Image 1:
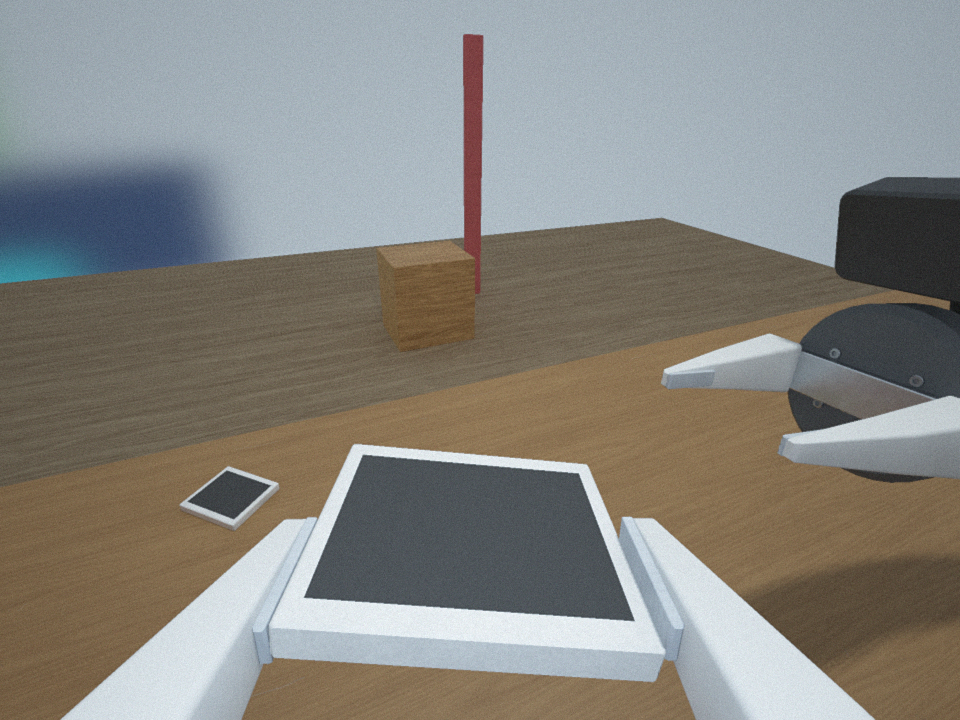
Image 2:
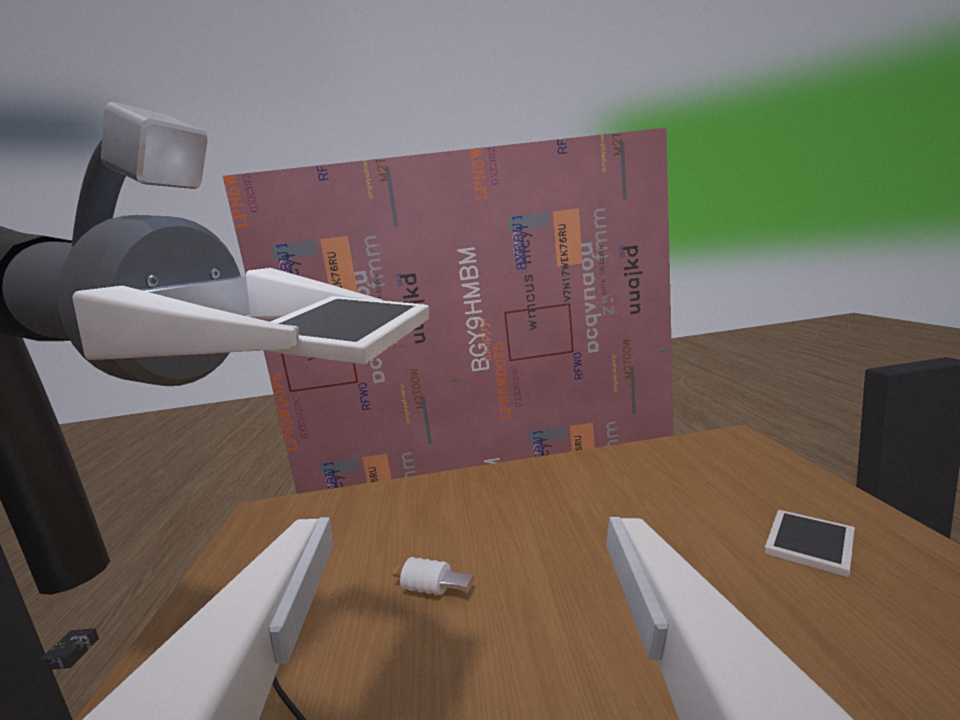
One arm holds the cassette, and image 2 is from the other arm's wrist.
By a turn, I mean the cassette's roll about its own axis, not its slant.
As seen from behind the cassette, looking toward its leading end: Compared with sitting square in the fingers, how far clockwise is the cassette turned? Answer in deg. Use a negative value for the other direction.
6
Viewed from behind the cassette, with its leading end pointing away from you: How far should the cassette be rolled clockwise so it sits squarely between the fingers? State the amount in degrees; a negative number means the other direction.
-6
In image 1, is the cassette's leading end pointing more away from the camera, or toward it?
Away
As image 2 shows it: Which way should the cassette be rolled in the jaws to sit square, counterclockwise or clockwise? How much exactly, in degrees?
Clockwise, 6°
